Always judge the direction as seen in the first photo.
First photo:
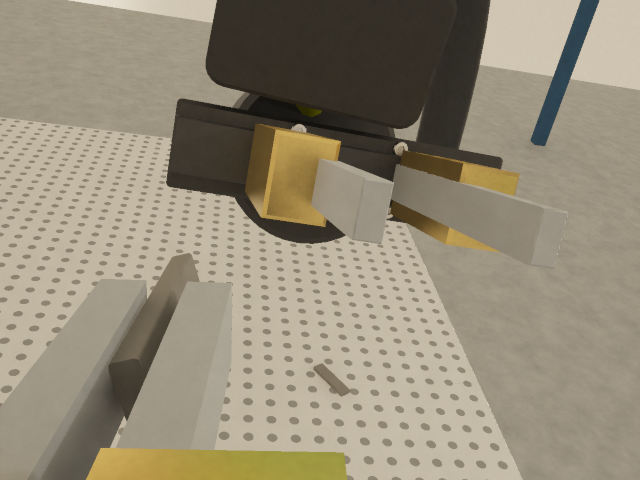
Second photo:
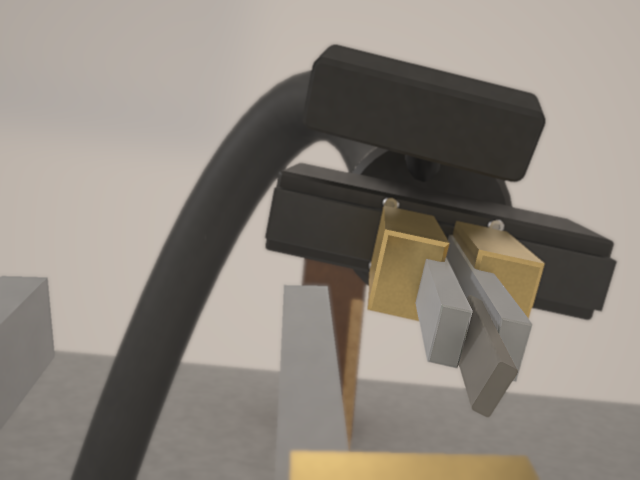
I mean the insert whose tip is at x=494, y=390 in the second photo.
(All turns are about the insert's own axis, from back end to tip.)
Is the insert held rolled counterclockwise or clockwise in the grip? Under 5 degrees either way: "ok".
counterclockwise
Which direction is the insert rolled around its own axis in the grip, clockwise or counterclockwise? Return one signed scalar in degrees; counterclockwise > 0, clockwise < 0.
15
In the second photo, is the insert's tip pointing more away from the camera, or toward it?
toward
